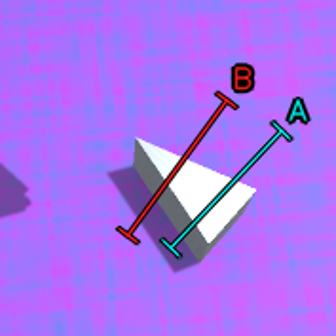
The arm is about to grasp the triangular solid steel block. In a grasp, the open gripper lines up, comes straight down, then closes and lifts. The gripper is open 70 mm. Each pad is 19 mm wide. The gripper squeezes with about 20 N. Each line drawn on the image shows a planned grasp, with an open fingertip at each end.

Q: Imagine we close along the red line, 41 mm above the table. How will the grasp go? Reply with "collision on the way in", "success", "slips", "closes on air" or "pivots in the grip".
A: closes on air
